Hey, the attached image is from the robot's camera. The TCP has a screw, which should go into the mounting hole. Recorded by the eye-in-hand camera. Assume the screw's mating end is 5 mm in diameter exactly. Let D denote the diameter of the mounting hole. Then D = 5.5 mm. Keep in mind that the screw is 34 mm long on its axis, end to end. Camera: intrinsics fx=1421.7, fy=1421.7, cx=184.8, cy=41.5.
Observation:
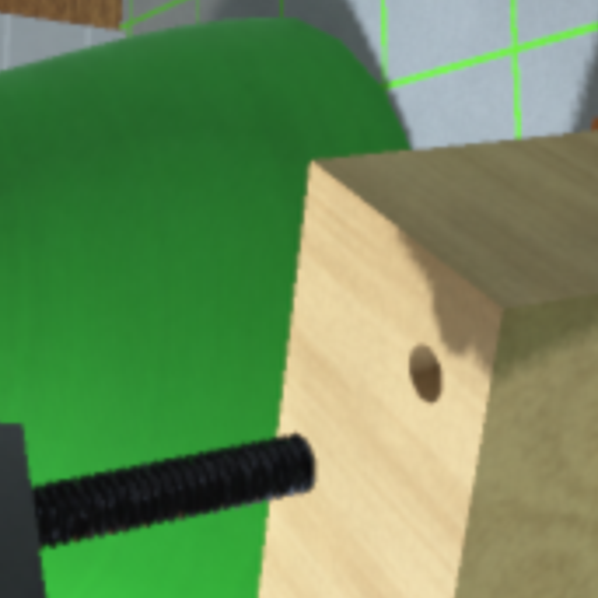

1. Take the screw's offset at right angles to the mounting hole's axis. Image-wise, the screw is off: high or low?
Low

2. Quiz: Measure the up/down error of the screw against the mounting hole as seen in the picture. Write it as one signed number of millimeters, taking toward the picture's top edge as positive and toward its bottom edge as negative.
-5 mm

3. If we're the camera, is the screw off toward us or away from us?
toward us

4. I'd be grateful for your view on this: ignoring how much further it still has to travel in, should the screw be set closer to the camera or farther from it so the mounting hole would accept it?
farther
